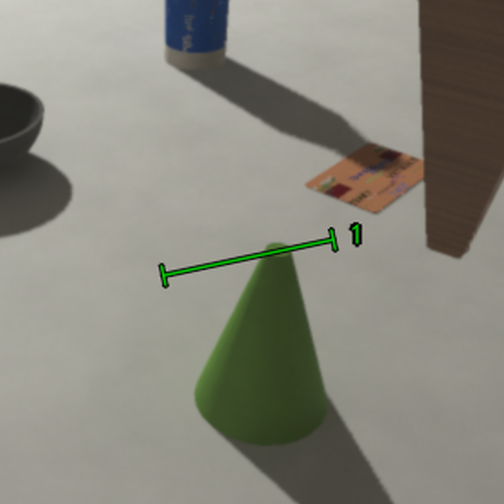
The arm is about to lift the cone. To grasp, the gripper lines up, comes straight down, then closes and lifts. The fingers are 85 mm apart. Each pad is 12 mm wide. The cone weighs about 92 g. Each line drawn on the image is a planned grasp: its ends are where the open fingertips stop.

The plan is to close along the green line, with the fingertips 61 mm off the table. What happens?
The fingers miss it, and close on air.
